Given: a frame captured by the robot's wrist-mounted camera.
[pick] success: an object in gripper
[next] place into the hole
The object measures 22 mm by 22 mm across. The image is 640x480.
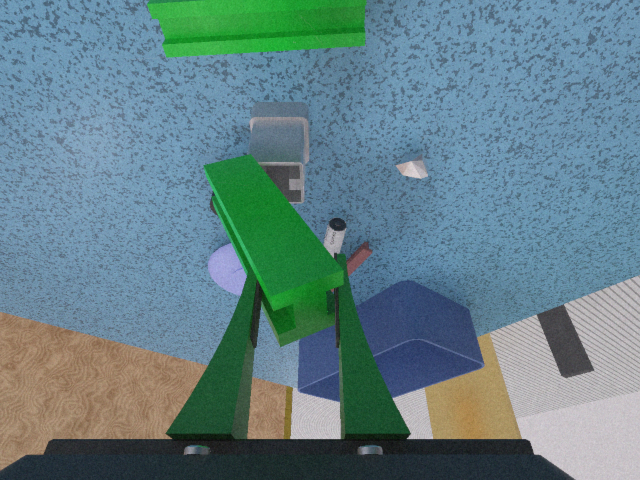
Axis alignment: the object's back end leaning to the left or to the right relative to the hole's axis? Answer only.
Right

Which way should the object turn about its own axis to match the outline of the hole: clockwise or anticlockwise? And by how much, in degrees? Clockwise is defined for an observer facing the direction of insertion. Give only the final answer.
0°

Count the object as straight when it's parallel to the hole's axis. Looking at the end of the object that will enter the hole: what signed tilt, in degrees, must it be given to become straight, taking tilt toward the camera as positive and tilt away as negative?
20°

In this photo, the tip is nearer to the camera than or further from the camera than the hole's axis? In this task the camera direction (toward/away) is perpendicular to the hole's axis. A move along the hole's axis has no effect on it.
Nearer

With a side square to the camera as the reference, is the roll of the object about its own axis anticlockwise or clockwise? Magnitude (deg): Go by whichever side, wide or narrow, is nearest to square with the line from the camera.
17° clockwise
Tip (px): x=232, y=180
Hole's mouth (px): x=276, y=184
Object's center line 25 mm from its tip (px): x=247, y=205
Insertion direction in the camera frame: [0.00, -0.77, 0.63]
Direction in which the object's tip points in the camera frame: [-0.43, -0.53, 0.73]
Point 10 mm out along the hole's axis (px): x=274, y=198
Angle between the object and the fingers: 29°
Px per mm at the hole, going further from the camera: 1.4
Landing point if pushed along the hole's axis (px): x=235, y=165
